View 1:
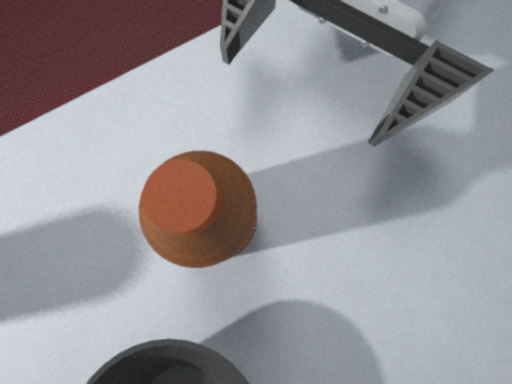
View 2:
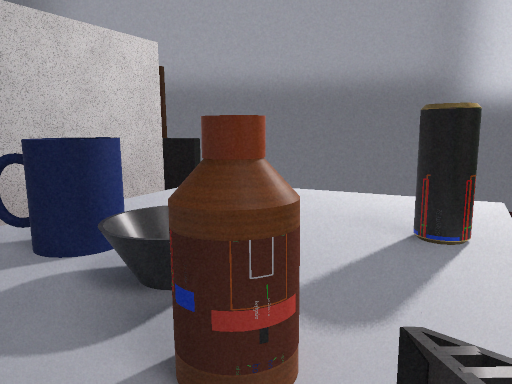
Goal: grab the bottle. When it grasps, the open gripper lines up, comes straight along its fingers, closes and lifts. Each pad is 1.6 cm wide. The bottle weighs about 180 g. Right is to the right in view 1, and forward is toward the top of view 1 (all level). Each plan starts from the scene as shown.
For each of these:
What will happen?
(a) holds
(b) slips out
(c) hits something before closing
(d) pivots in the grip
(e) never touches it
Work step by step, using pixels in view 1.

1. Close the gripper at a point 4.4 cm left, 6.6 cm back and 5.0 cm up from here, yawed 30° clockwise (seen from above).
Open fingertips: (158, 85) and (272, 302)
Their height above the table: 11.0 cm
Way in: clear.
The fingers overlap it by 0.2 cm from their tips.
They meet a corner or a slope.
That's too steep for friction to hold.
Answer: b

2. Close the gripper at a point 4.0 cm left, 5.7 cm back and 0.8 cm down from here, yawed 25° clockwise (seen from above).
Open fingertips: (189, 124) and (281, 261)
Their height above the table: 5.2 cm
Way in: clear.
The fingers overlap it by 0.9 cm from their tips.
They meet a corner or a slope.
That's too steep for friction to hold.
Answer: b

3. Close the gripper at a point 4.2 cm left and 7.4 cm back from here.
Open fingertips: (153, 171) and (304, 264)
Their height above the table: 6.0 cm
Way in: clear.
The fingers overlap it by 2.5 cm from their tips.
Width at the pads: 5.6 cm
Once gripped, the pads press on it about 10° from head-on.
Weight: about 180 g
Center of mass: (208, 214)
The pads can hold that.
Answer: a
